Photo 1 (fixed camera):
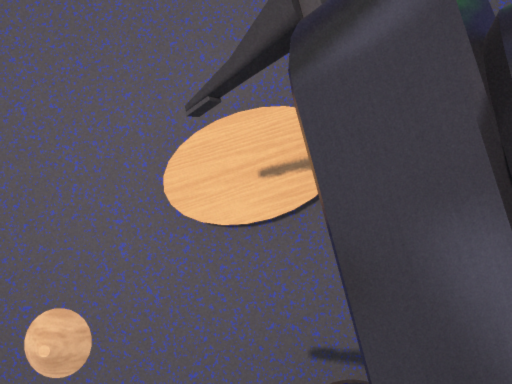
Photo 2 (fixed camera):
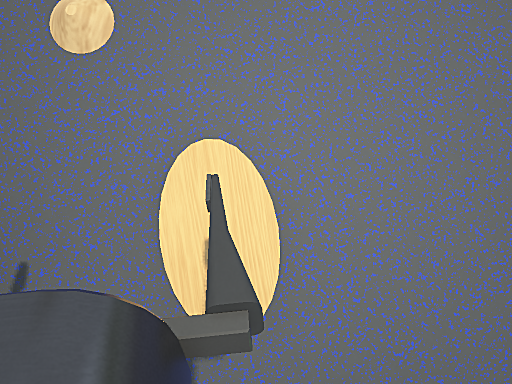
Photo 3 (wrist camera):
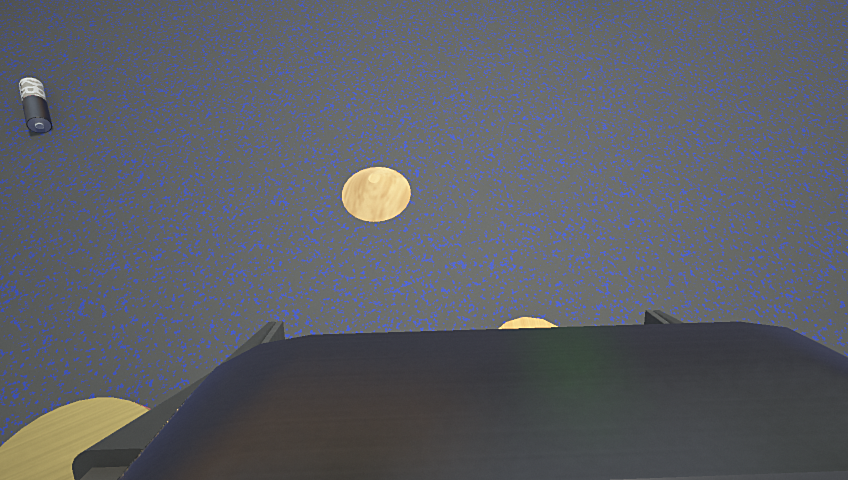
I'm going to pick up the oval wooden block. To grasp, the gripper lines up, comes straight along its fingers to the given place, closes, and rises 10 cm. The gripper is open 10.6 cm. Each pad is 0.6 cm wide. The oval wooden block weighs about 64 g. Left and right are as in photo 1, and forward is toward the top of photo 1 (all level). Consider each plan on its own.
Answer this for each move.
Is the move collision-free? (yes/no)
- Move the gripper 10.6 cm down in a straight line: no
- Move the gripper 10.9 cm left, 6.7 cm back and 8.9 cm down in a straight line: yes
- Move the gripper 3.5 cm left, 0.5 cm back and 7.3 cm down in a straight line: yes
